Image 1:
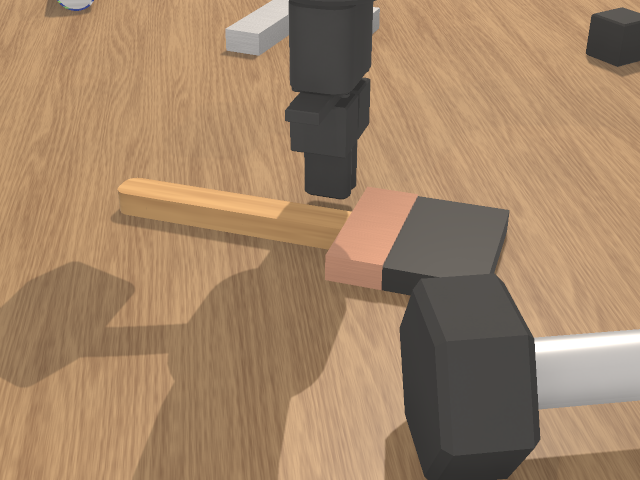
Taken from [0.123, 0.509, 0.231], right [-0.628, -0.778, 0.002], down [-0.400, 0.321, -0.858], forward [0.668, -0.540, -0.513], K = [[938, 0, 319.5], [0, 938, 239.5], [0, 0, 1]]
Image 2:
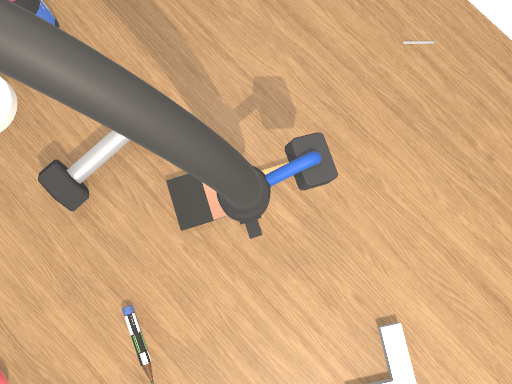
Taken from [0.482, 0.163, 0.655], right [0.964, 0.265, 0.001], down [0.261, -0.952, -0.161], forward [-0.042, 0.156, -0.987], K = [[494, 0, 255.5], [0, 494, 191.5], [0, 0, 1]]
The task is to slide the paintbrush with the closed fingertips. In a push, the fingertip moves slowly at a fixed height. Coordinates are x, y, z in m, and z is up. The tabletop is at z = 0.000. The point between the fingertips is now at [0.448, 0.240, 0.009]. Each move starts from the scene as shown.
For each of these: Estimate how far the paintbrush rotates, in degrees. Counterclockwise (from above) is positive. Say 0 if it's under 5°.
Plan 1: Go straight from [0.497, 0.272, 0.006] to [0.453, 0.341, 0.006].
34
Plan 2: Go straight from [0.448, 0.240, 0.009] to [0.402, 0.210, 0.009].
-27
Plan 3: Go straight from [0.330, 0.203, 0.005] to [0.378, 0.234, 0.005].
0
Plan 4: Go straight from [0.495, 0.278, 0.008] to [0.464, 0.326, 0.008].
25
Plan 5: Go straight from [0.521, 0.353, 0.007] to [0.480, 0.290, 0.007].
-15
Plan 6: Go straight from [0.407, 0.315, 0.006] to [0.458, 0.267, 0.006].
-24
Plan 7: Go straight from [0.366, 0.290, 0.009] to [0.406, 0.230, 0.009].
27
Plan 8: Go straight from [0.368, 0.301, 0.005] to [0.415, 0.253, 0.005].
0
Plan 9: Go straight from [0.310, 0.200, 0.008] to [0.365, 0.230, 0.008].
0
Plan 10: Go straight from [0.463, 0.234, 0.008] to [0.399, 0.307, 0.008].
48
